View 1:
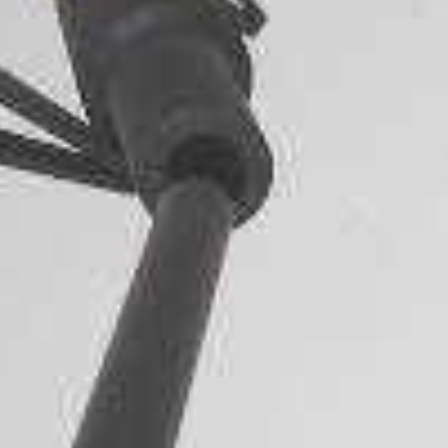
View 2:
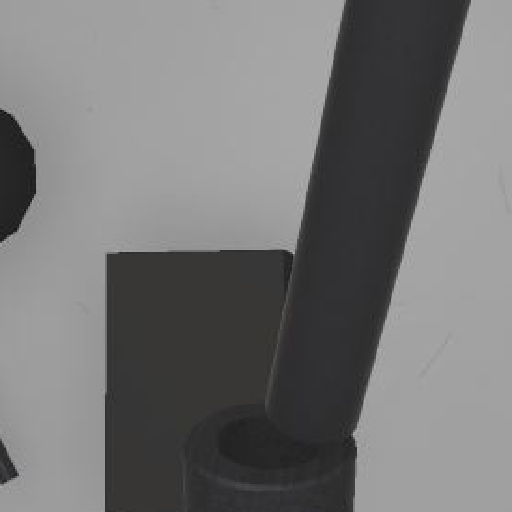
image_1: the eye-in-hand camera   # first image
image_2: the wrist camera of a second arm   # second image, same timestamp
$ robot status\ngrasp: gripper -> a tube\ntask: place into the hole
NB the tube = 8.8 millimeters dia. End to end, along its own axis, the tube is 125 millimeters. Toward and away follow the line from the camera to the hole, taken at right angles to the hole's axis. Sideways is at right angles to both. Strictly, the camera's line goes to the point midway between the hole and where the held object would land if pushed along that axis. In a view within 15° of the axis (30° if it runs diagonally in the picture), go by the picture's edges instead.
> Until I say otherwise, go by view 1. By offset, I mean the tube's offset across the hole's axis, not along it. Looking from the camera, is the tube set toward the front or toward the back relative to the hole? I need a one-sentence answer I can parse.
It is set toward the back.
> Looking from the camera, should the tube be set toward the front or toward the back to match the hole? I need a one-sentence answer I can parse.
It should be set toward the front.
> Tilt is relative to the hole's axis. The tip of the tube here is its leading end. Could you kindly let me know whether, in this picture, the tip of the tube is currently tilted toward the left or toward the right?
The tip is tilted toward the right.
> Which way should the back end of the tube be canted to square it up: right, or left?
It should be canted right.
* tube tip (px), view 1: (196, 213)
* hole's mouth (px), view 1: (205, 174)
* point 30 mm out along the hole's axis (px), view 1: (248, 279)
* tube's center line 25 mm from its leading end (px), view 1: (168, 303)
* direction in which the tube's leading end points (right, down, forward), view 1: [0.17, -0.29, 0.94]
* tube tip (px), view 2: (311, 411)
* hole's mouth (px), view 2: (269, 440)
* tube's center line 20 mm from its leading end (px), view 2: (355, 222)
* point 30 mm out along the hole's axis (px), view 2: (273, 115)
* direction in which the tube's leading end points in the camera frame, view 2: [-0.16, 0.84, 0.52]
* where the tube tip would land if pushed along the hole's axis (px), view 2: (311, 435)
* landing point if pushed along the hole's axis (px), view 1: (193, 205)
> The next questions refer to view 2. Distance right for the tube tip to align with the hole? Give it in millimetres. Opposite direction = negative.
-3.8
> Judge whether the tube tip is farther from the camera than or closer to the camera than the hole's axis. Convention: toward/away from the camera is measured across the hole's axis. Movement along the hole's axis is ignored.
farther
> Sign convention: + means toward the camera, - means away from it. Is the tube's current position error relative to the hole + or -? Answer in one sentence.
The error is -.
